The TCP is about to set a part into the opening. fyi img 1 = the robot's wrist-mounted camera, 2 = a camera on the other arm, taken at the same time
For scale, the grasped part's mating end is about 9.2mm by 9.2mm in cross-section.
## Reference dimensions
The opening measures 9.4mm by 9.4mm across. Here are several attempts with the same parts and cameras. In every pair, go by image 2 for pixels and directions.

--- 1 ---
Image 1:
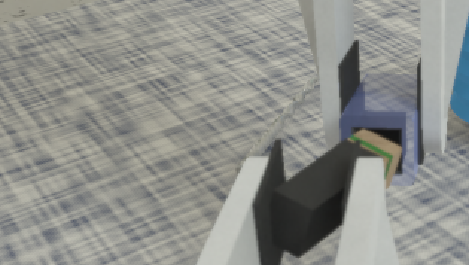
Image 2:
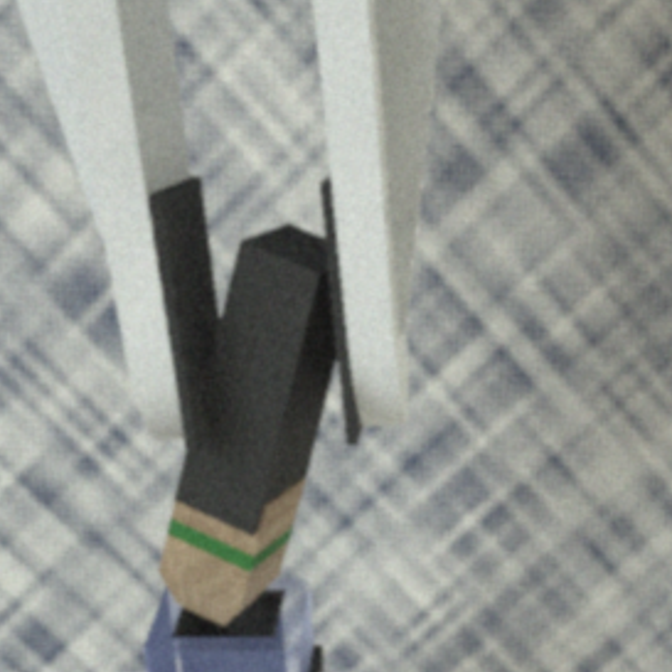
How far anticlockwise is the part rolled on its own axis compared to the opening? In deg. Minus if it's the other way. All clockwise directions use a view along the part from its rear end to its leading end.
-19

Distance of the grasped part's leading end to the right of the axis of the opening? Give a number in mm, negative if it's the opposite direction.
-1.7

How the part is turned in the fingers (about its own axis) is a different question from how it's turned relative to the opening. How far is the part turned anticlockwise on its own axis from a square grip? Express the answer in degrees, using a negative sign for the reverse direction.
-19

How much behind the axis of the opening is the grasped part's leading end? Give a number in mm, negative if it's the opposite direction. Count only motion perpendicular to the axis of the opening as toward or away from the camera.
0.0

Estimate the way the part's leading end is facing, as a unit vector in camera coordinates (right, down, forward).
[-0.30, 0.80, 0.51]

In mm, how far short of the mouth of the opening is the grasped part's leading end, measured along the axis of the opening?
1.2 mm

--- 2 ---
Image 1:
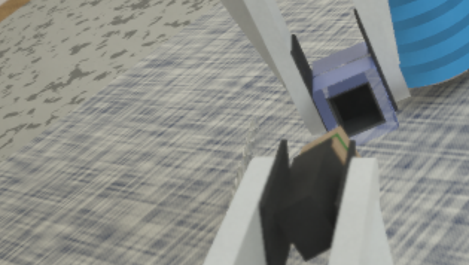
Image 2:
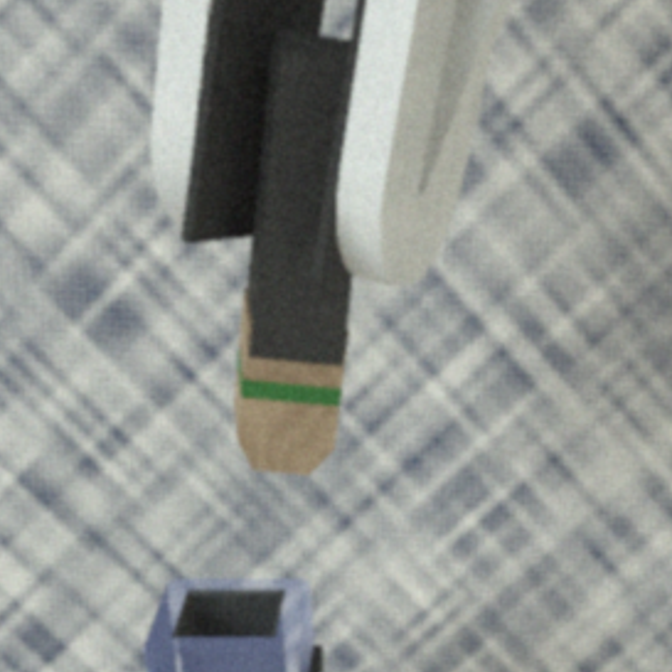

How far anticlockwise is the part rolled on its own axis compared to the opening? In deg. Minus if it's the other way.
10

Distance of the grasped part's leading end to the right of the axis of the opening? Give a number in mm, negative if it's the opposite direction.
6.2

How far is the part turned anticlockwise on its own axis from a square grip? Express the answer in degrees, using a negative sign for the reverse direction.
31

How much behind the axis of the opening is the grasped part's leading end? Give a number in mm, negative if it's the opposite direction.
0.3

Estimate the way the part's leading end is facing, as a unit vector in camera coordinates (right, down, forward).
[-0.16, 0.83, 0.53]

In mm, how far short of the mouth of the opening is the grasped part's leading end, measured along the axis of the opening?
16.3 mm

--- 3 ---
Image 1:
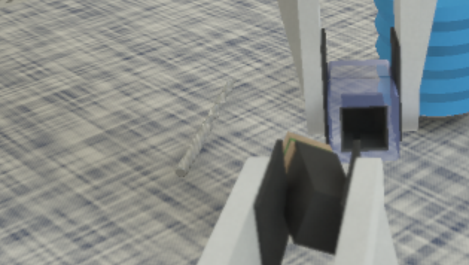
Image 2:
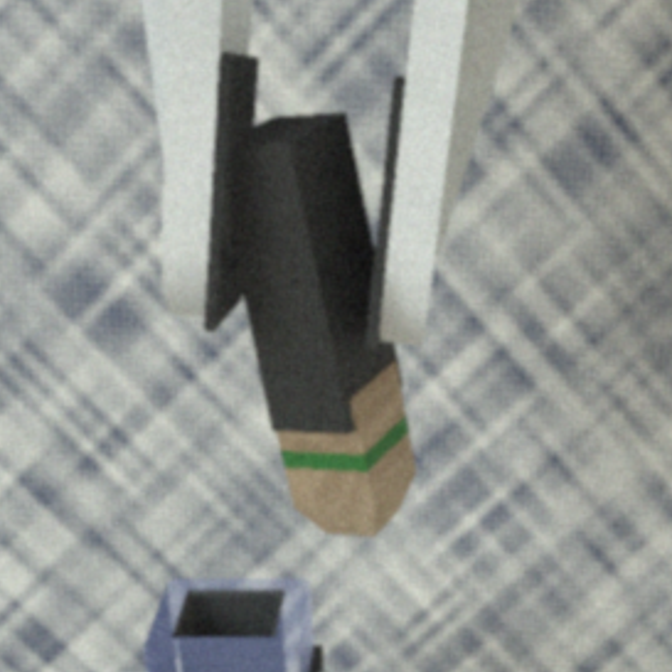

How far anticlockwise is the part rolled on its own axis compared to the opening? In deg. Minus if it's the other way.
-24

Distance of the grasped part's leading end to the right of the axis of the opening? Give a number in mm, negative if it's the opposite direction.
14.1

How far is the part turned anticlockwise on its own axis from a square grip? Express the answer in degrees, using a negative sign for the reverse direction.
-24

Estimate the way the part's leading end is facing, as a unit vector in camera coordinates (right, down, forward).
[0.15, 0.83, 0.54]

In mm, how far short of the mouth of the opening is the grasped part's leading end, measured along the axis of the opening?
9.6 mm

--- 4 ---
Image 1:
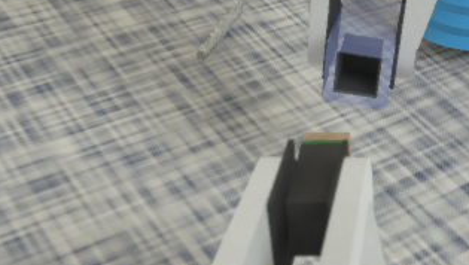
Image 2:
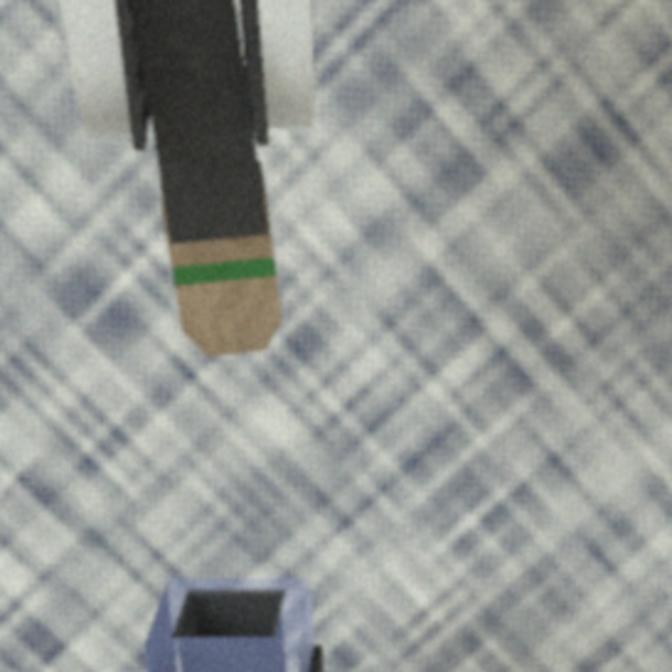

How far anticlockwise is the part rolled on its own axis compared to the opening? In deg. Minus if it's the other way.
9

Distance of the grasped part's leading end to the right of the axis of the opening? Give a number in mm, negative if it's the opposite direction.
3.0

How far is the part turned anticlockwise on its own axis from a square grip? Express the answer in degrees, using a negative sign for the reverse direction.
0

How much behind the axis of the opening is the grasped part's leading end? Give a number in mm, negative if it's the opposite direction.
3.8

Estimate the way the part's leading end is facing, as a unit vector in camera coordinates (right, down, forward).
[0.03, 0.76, 0.64]

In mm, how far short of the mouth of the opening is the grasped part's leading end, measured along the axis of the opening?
27.4 mm
